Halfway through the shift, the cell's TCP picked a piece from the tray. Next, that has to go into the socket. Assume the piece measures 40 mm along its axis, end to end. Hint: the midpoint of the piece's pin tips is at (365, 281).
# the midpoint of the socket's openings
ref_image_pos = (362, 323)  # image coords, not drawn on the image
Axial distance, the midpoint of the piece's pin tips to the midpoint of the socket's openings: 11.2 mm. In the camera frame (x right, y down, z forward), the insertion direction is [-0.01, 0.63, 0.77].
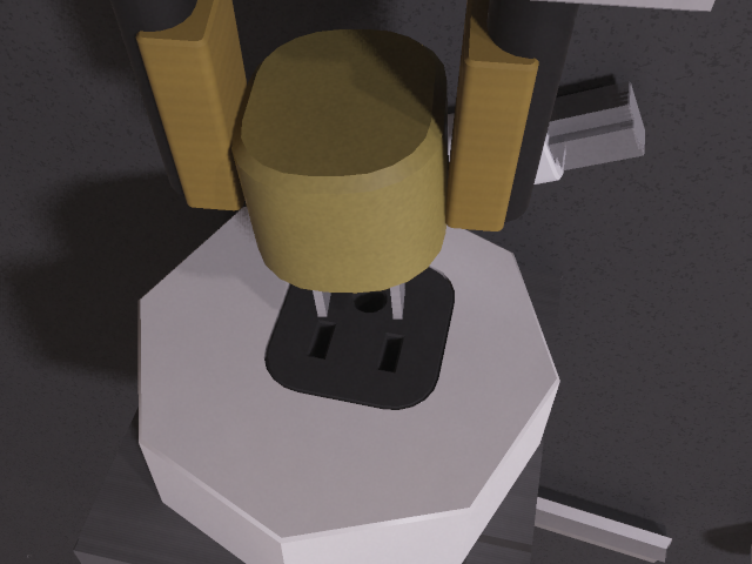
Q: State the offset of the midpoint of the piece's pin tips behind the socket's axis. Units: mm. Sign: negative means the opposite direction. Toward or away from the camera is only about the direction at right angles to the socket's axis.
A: 0.7
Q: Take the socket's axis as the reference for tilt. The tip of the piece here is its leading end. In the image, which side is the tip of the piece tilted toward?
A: Right
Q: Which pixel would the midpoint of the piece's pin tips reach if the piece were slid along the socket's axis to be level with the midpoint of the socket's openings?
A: (365, 320)
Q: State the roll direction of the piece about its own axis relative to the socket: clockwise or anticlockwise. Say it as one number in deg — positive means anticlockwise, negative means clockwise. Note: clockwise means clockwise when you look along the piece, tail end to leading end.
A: 7
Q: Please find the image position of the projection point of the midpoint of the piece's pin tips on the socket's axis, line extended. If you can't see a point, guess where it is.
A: (362, 284)
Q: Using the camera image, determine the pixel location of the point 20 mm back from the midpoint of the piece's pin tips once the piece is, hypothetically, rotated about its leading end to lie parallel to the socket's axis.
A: (365, 200)
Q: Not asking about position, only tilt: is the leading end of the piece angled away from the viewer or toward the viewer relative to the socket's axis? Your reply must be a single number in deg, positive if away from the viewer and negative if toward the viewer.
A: -1
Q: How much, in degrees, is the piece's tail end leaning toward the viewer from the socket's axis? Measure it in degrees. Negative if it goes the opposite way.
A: -1
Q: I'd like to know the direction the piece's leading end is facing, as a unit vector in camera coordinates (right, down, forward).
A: [0.08, 0.65, 0.76]
